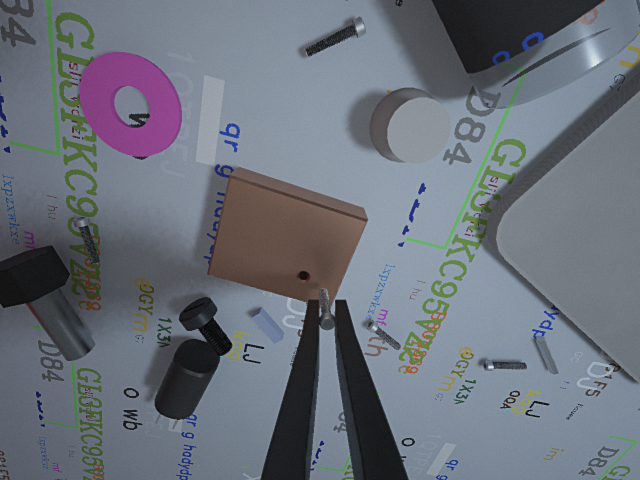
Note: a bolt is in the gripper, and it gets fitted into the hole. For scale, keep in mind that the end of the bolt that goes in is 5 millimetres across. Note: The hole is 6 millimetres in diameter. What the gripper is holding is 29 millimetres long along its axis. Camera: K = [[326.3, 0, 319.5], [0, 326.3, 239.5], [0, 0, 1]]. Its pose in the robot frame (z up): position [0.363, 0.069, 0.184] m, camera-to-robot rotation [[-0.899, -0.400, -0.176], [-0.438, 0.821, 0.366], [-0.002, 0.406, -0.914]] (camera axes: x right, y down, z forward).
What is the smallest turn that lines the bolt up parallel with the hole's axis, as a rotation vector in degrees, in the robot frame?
[-2, 3, 0]
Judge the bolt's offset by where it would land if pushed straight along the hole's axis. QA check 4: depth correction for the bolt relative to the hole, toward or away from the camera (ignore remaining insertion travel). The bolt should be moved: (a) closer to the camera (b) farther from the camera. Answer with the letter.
a
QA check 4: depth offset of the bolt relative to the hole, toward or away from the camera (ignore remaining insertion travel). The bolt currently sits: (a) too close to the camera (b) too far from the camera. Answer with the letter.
b
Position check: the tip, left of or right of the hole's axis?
right
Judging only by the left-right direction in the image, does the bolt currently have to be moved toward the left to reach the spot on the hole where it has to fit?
Yes
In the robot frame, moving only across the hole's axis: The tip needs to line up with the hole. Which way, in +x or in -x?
+x
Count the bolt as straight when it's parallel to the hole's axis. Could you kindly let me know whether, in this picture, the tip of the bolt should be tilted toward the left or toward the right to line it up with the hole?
The tip should be tilted toward the right.
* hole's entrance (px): (303, 276)
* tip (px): (323, 291)
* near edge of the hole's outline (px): (303, 272)
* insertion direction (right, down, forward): [0.00, -0.41, 0.91]
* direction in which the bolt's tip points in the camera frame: [-0.07, -0.39, 0.92]
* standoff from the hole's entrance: 6.7 mm
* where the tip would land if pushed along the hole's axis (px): (323, 285)
